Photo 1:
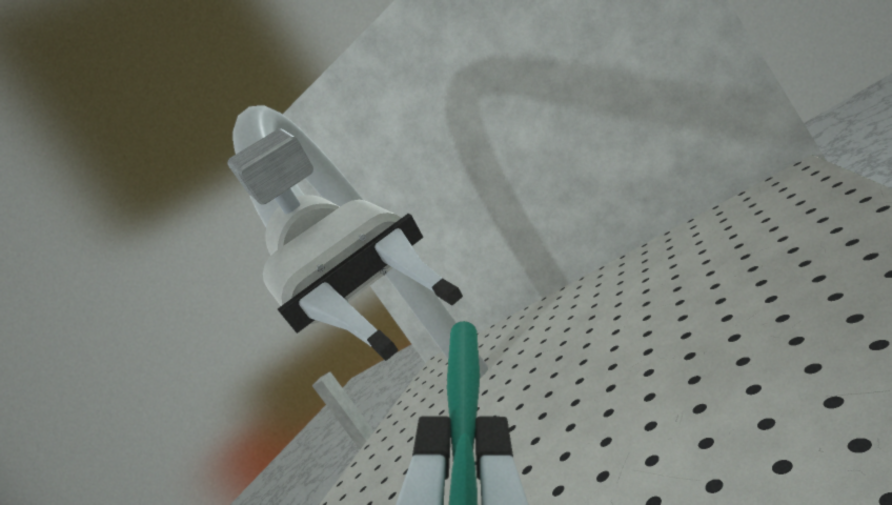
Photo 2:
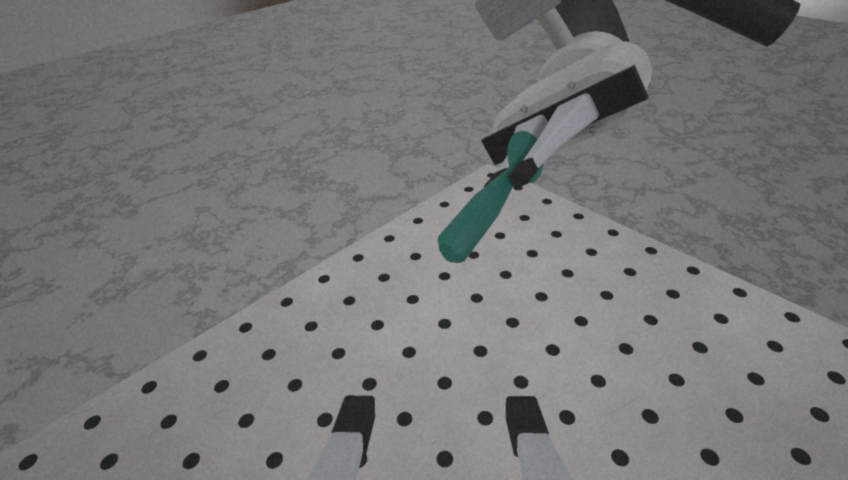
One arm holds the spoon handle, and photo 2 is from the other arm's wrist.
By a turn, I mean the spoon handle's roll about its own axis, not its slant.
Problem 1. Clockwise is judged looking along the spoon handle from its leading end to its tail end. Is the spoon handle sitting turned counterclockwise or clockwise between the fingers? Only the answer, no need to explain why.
Counterclockwise
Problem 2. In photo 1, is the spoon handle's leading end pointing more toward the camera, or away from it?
Away
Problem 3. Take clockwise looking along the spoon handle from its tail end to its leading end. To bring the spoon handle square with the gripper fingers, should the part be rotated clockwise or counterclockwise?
Counterclockwise
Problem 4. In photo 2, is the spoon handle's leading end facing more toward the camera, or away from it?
Toward
